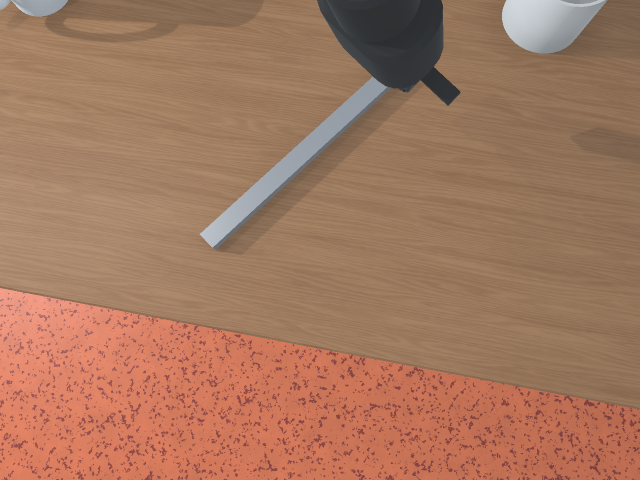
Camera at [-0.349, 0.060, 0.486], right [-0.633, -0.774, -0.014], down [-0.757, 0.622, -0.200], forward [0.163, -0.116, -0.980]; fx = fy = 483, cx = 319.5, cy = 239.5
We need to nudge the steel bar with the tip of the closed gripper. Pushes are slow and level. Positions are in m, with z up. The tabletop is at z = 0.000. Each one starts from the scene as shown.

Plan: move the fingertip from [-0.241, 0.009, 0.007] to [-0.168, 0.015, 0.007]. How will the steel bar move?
It slides, and turns clockwise by about 15° (seen from above).

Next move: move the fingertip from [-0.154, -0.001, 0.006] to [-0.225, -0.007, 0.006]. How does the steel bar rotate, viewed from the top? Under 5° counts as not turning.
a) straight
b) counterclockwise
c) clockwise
b

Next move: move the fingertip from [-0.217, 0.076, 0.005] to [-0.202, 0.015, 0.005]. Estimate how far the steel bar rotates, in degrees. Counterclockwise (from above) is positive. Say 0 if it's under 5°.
0

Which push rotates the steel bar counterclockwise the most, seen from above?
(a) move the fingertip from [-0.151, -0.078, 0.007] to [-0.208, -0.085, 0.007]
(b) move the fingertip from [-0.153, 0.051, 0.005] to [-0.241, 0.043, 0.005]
(b)
